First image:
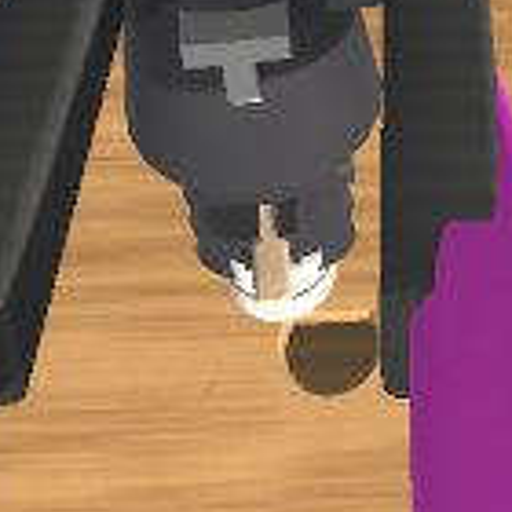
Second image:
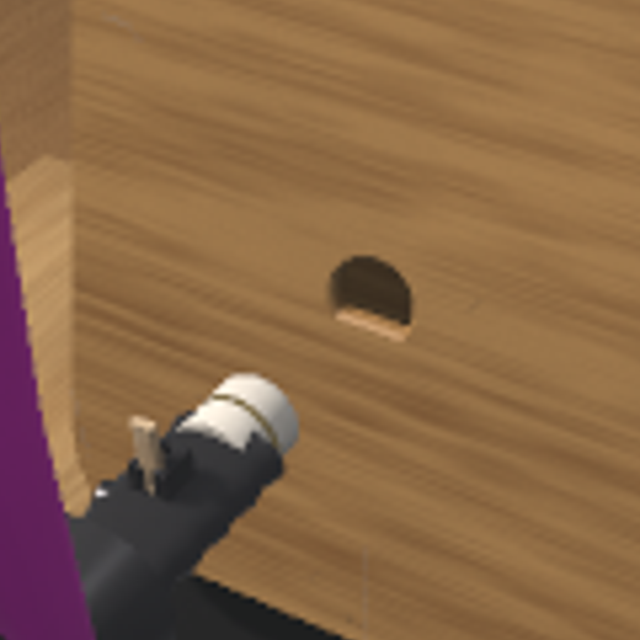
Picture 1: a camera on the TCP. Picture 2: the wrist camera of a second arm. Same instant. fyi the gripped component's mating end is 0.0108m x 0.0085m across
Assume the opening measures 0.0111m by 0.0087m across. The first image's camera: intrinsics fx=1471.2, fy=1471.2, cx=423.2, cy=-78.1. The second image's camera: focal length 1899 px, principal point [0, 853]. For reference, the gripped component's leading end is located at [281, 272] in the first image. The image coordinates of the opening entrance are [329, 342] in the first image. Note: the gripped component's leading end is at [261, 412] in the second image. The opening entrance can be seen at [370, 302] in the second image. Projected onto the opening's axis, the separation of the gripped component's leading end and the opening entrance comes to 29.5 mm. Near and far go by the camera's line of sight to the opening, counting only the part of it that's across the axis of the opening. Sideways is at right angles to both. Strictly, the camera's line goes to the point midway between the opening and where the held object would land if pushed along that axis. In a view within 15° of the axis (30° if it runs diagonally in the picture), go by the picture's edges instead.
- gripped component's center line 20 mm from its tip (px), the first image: [265, 166]
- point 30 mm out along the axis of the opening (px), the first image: [300, 253]
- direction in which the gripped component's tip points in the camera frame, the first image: [0.00, 0.66, 0.76]
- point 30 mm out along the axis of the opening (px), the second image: [243, 421]
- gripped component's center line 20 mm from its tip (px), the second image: [159, 519]
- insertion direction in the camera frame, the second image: [0.59, -0.61, 0.52]
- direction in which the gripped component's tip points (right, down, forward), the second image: [0.62, -0.68, 0.39]
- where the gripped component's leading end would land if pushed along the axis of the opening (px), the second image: [386, 295]
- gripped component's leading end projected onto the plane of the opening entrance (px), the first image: [312, 357]
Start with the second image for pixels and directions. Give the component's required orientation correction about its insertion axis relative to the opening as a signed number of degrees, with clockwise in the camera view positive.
6°
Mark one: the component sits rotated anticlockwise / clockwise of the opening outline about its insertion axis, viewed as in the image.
anticlockwise
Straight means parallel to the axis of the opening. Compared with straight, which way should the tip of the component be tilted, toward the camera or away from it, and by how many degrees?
Away from the camera, 8°
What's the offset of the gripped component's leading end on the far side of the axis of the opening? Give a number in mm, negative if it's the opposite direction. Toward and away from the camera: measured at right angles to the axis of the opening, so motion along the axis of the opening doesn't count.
-3
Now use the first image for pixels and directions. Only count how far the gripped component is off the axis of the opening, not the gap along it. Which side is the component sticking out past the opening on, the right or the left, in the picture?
left
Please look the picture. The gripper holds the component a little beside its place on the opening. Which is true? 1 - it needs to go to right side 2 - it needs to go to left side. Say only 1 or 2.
1
